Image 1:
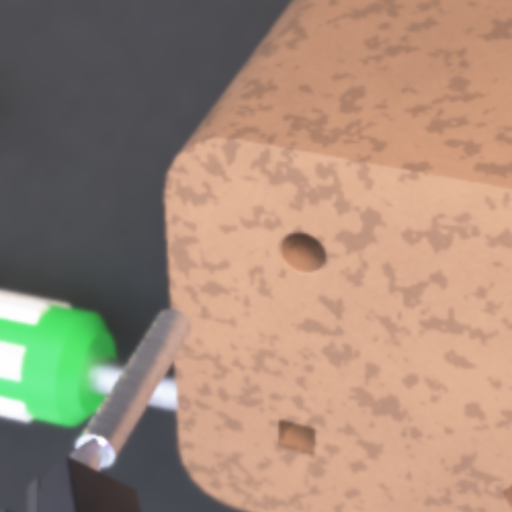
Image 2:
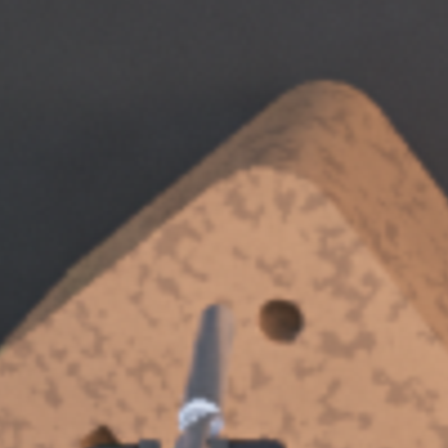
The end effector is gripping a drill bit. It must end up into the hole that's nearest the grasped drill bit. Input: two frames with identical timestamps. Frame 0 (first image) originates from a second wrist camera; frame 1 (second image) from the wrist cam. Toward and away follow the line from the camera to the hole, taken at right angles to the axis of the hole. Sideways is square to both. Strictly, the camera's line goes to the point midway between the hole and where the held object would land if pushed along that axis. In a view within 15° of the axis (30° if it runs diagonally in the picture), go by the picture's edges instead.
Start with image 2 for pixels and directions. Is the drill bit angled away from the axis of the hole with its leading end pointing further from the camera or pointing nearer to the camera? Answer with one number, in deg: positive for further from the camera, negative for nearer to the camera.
5.3
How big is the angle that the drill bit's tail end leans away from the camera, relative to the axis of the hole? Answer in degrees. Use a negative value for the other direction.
-5.3
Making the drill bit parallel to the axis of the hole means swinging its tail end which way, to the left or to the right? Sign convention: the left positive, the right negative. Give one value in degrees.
8.1
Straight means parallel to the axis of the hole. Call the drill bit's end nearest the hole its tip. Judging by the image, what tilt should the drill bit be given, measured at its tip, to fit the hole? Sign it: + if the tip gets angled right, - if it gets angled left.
8.1°
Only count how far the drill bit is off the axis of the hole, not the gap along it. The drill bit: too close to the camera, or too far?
Too close
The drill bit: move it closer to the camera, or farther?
Farther
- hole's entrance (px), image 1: [302, 254]
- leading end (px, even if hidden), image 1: [175, 322]
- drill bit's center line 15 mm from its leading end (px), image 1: [130, 394]
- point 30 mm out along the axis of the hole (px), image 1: [206, 413]
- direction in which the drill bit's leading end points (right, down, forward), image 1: [0.38, -0.62, 0.69]
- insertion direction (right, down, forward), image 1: [0.45, -0.70, 0.56]
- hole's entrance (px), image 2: [279, 321]
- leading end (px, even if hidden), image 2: [216, 321]
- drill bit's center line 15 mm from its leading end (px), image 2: [207, 376]
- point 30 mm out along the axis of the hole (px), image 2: [226, 429]
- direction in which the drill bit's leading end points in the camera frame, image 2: [0.08, -0.50, 0.86]
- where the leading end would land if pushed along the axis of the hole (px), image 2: [253, 259]
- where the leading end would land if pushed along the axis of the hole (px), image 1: [239, 224]
